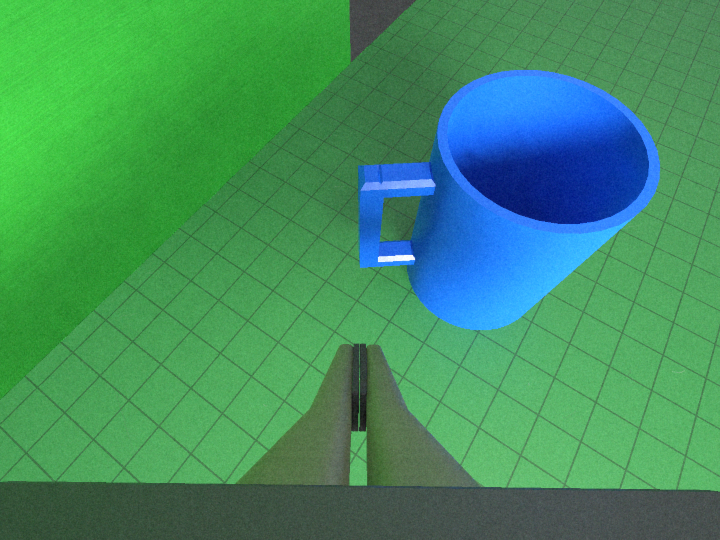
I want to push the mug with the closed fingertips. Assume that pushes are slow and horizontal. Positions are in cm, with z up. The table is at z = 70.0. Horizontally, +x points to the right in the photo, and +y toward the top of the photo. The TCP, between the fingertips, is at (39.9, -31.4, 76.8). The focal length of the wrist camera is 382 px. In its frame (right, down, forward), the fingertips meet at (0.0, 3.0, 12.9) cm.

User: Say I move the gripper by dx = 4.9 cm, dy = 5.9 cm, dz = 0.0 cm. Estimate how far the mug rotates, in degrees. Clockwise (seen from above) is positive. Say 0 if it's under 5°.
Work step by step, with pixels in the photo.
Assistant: The push goes from (359, 360) to (481, 213).
In the photo, it goes mostly up.
The center of mass is at (482, 227). Projected to the push's height, it's at (500, 194).
The push's line passes through the center of mass.
Pushing up, through the center of mass, slides it with almost no turn.
Answer: 0
